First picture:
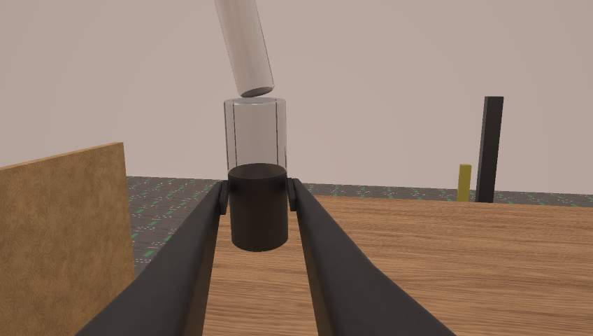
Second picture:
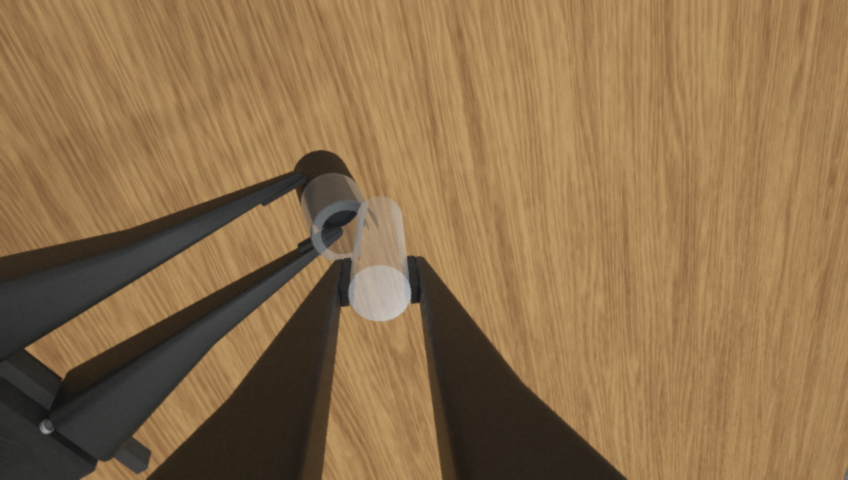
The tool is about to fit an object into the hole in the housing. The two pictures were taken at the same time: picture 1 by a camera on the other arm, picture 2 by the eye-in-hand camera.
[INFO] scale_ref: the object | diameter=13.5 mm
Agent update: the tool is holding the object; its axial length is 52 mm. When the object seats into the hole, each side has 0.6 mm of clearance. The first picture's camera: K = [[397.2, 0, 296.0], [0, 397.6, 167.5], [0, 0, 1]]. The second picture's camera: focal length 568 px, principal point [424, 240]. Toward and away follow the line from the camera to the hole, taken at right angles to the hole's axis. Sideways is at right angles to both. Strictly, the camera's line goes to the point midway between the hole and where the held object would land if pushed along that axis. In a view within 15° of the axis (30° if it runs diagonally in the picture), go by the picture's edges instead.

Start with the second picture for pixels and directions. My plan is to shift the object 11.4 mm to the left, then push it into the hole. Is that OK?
Not yet. Swing the object's back end 10.1° to the right and 10.4° further from the camera, pivoting on its tip. Then make that move, and slide it straight in.
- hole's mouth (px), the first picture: [254, 100]
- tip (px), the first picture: [257, 92]
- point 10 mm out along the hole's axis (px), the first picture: [253, 69]
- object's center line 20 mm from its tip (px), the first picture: [243, 35]
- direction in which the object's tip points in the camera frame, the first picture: [0.19, 0.88, 0.43]
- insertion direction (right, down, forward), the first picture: [0.01, 0.96, 0.27]
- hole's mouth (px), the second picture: [345, 232]
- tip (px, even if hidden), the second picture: [379, 216]
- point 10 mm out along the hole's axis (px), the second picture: [351, 247]
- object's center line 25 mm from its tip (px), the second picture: [379, 247]
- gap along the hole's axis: 1.7 mm
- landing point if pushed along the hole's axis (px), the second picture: [378, 214]
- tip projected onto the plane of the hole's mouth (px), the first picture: [257, 96]

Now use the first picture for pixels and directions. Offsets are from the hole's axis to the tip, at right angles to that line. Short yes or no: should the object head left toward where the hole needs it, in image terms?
Yes

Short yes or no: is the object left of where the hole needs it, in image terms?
No

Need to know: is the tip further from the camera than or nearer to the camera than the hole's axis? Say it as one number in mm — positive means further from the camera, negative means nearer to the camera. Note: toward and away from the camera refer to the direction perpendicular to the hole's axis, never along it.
11.4
